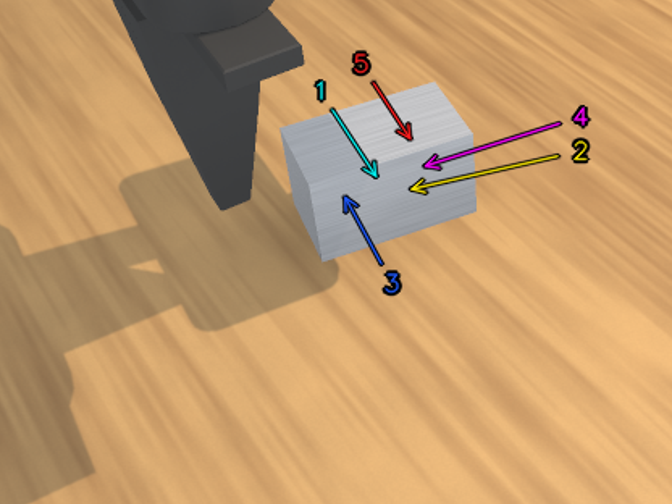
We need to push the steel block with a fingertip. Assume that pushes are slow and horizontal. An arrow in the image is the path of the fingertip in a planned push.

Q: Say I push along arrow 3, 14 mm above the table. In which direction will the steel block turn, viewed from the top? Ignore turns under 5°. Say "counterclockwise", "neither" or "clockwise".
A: clockwise
